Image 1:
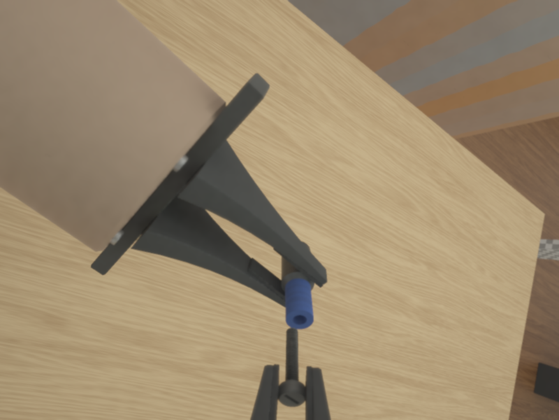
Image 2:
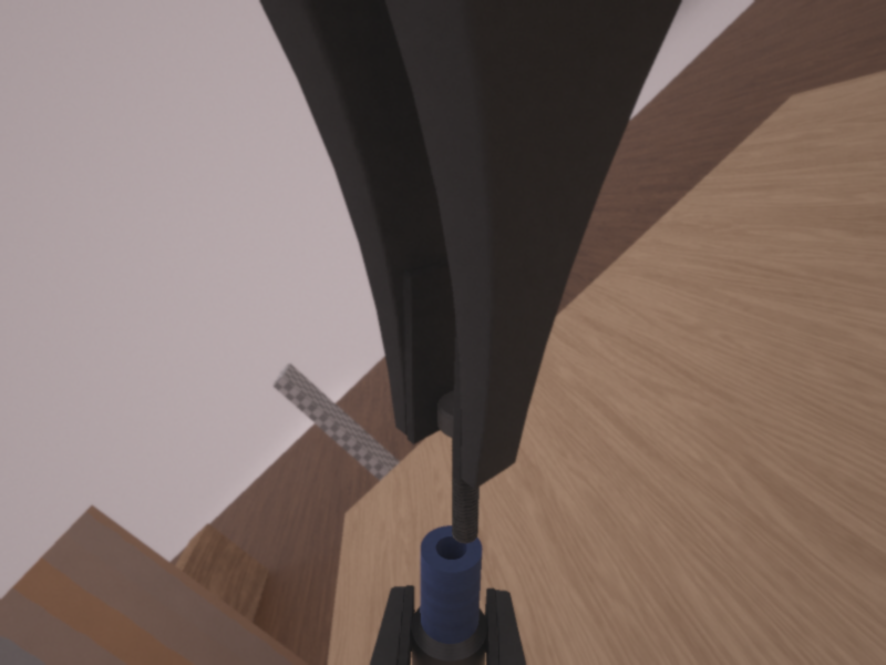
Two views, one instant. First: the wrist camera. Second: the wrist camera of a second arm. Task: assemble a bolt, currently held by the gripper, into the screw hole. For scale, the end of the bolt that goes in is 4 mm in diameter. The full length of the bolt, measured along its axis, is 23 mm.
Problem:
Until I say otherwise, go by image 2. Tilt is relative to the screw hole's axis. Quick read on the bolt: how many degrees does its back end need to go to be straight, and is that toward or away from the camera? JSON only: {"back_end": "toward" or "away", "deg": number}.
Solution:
{"back_end": "away", "deg": 3.5}
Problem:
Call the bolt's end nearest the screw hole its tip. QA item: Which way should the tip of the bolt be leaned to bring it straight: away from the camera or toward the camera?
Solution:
The tip should be leaned 3.5° toward the camera.
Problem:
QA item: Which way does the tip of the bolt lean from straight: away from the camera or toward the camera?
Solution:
The tip leans 3.5° away from the camera.
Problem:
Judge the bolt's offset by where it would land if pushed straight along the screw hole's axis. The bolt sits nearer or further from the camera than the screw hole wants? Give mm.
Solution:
Nearer, 1.8 mm.
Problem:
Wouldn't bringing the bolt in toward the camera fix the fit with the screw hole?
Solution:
No
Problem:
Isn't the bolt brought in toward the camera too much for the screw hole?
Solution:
Yes
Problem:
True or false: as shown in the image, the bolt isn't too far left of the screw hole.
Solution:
True
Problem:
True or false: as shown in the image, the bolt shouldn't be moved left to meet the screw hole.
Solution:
False
